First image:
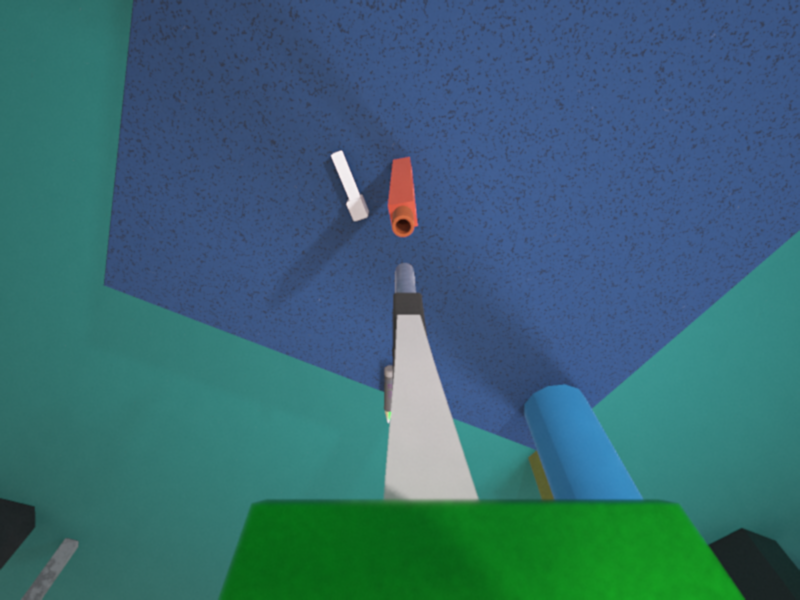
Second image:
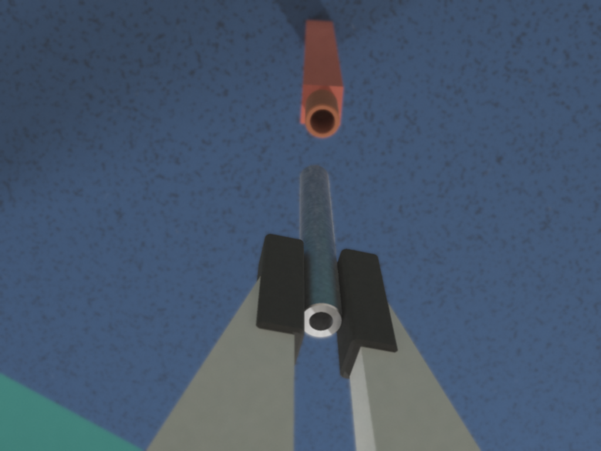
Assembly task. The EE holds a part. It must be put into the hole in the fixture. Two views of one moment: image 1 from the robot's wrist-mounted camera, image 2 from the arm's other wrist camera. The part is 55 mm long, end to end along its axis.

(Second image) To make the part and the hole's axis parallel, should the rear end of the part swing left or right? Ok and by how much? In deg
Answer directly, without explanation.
left, 1.0°
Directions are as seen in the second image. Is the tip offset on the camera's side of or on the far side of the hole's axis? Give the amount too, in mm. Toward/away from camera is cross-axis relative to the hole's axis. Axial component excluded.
0 mm
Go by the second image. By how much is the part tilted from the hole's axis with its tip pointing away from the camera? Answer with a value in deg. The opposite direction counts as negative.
-1.3
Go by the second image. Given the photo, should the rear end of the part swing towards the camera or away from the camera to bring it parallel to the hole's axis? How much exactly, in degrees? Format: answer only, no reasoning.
towards, 1.3°
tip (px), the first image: (404, 271)
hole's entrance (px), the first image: (402, 226)
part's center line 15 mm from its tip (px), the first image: (405, 289)
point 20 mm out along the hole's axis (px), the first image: (403, 242)
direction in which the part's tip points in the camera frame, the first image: [0.00, -0.50, 0.86]
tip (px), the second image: (314, 178)
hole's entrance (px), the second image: (322, 121)
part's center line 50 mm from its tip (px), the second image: (320, 303)
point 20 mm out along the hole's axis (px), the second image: (323, 144)
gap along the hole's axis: 43 mm
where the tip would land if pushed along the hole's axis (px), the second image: (313, 121)
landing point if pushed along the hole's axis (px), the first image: (404, 231)
